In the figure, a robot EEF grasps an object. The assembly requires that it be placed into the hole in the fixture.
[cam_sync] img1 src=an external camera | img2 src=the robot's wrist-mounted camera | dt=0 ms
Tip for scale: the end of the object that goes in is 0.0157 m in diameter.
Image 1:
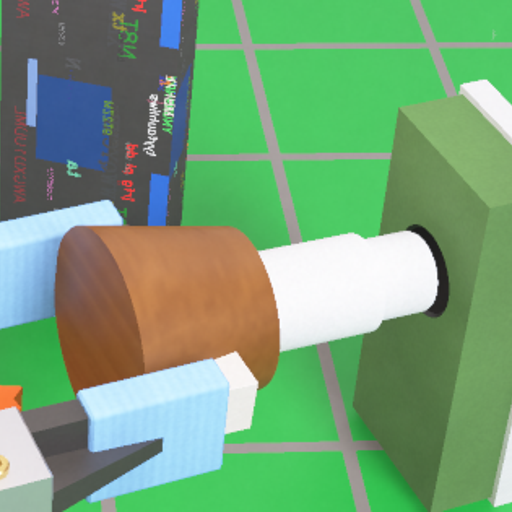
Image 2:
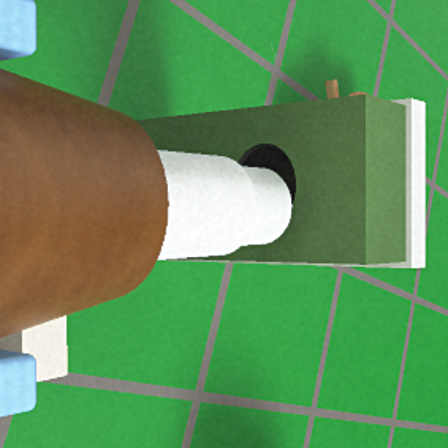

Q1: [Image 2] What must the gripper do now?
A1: Tilt the object's back end 3 deg away from the camera, pivoting on its tip. Move the object 4 mm up in the image and 5 mm away from the camera. Then slide it straight in.
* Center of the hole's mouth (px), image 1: x=424, y=271
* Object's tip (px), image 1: x=416, y=270
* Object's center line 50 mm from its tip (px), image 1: x=180, y=320
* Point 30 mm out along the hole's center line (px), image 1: x=286, y=303
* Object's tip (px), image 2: x=263, y=206
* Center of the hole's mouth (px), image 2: x=263, y=186
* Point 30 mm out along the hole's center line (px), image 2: x=141, y=177
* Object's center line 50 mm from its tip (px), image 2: x=23, y=203
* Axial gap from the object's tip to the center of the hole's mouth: 5 mm
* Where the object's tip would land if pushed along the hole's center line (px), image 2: x=280, y=206
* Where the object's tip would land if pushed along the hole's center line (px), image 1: x=439, y=265
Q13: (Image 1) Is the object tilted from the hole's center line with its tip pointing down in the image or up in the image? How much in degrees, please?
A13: Down, 1 deg
